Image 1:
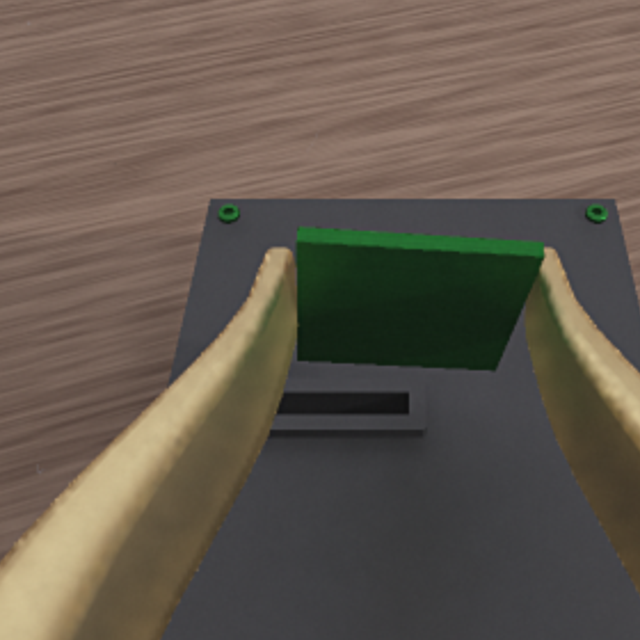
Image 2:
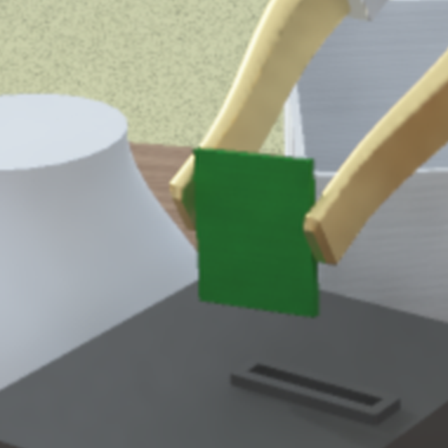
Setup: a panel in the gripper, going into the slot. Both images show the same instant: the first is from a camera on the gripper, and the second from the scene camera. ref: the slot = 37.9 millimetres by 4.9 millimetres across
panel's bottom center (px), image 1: (397, 359)
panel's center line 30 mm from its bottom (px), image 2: (254, 190)
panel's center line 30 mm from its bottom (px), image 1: (415, 274)
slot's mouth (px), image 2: (314, 384)
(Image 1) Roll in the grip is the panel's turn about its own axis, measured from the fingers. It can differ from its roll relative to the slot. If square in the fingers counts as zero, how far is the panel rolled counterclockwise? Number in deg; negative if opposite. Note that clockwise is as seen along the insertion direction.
0
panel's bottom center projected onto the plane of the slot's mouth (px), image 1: (398, 406)
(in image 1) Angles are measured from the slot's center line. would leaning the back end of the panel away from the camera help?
yes
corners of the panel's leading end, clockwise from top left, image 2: (198, 301), (205, 299), (320, 315), (313, 318)
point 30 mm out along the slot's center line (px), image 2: (311, 272)
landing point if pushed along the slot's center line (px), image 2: (260, 368)
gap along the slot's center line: 16 mm
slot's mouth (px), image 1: (311, 403)
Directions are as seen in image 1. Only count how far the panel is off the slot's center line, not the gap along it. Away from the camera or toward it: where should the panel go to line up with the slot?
Away from it
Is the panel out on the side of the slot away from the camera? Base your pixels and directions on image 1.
No
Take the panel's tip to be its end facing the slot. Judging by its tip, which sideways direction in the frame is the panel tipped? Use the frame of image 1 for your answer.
Left
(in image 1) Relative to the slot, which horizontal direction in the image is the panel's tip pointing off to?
Left
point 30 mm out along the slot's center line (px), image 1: (296, 312)
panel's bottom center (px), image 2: (258, 308)
